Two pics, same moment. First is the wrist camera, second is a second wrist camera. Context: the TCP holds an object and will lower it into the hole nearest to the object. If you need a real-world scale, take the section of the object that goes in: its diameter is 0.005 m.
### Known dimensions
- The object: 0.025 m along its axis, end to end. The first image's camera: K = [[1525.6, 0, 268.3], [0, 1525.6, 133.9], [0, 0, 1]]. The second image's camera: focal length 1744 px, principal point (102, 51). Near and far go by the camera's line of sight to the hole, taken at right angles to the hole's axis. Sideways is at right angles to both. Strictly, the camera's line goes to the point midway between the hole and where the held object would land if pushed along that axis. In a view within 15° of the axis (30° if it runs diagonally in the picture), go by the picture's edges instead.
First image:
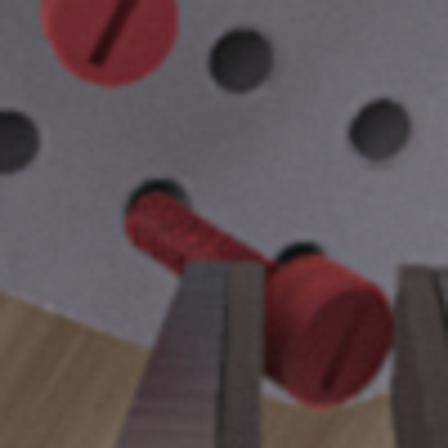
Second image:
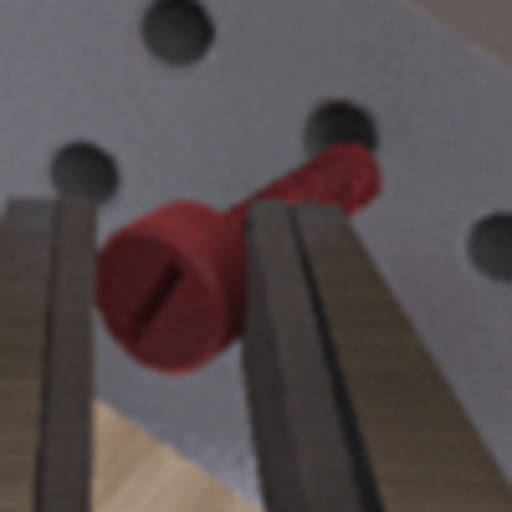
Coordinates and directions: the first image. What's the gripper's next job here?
Swing the object's back end 16.9 degrees left and 9.1 degrees toward the camera, pivoting on its tip. Move the object 1 mm right and 1 mm away from the camera. Then slide it straight in.
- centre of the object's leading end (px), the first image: (150, 221)
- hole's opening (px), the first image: (160, 212)
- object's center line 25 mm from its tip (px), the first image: (341, 345)
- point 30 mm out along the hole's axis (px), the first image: (256, 384)
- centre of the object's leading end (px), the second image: (352, 174)
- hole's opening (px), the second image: (338, 141)
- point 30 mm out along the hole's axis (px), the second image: (258, 326)
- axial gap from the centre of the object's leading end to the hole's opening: 4 mm
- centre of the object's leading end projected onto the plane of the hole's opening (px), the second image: (359, 155)
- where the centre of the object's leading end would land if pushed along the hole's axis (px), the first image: (141, 204)
